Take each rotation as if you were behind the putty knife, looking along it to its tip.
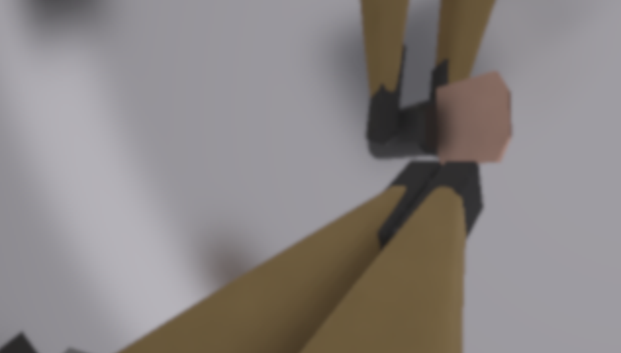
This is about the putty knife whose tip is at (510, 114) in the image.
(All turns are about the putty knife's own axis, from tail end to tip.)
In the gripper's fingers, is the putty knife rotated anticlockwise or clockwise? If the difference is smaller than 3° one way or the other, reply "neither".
clockwise
